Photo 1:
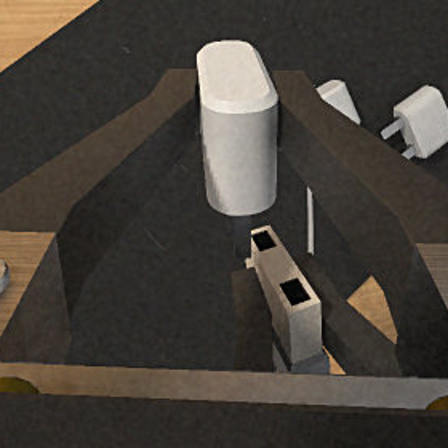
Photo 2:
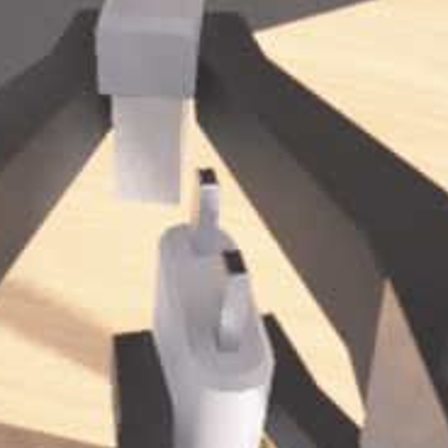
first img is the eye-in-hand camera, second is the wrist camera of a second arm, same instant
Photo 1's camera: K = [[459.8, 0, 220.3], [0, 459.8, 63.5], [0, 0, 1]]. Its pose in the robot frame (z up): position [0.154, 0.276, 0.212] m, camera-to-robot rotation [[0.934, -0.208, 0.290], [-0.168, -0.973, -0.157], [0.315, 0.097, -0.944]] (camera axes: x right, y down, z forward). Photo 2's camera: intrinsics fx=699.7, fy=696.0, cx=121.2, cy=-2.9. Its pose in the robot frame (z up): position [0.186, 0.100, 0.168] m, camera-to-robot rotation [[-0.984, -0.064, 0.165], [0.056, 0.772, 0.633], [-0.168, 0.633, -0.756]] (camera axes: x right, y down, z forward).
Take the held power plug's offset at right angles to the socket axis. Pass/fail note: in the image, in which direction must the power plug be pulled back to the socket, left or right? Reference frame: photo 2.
Left

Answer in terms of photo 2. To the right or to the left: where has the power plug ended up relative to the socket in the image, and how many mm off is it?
To the right, 11.2 mm

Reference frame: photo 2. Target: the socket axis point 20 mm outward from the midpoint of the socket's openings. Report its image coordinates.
(158, 217)

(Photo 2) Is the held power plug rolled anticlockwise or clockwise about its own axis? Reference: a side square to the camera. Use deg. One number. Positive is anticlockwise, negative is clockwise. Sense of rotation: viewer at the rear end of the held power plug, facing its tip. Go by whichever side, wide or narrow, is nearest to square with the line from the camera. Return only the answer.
-17

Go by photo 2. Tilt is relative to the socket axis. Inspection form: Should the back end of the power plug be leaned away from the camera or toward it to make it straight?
The back end should be leaned 4° away from the camera.

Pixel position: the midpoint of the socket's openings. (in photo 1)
(277, 264)

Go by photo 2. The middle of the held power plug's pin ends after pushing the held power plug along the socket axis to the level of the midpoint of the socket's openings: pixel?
(225, 132)

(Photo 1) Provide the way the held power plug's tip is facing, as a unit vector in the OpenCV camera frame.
[0.03, 0.92, 0.39]

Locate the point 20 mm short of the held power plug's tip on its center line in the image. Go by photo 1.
(235, 162)

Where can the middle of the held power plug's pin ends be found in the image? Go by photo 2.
(220, 215)

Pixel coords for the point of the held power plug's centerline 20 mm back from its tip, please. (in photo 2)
(210, 296)

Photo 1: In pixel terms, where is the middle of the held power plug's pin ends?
(236, 221)

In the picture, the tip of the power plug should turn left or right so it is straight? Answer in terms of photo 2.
left

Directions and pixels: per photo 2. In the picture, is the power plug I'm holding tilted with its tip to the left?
No

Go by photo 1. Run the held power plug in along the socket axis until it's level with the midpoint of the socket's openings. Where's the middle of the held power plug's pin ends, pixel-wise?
(242, 273)

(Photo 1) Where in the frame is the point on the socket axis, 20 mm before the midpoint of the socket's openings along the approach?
(273, 209)

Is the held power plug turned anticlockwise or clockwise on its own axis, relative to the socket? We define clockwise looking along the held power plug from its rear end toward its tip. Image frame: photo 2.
clockwise

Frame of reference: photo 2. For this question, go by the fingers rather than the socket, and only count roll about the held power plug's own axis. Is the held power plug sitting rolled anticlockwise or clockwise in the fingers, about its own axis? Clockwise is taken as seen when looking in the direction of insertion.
anticlockwise

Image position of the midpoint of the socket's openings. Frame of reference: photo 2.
(158, 130)

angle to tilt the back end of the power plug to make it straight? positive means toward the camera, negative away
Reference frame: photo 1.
-3°
